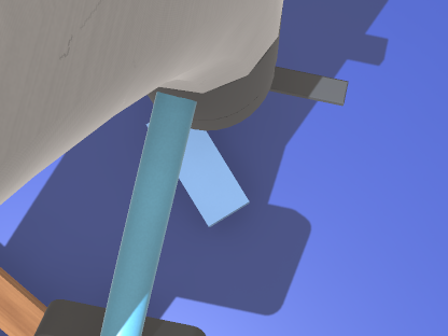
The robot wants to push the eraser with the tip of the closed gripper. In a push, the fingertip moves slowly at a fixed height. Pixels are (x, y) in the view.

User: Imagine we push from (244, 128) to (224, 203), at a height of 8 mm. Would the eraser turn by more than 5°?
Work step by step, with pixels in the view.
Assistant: In the view, it goes mostly down.
The center of mass is at (198, 164).
The push's line passes right of the center of mass.
Pushing down, right of the center of mass, turns it clockwise.
Answer: Yes
